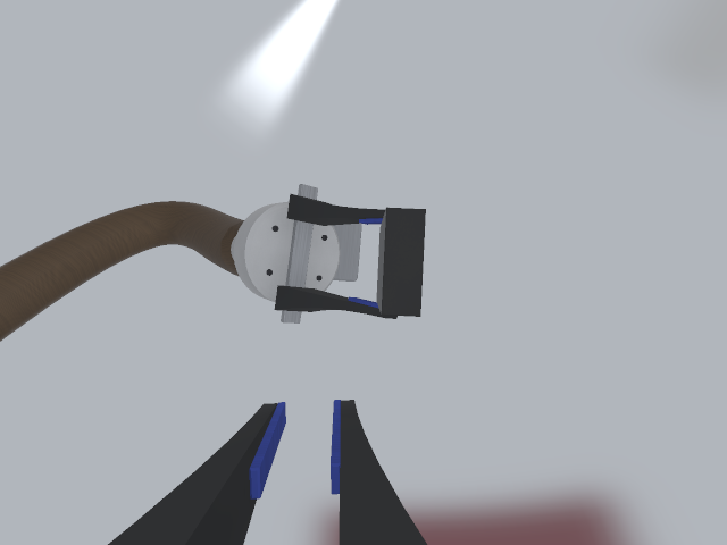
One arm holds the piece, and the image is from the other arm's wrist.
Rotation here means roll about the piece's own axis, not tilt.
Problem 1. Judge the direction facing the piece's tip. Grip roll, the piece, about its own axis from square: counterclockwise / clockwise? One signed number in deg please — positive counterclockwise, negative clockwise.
5
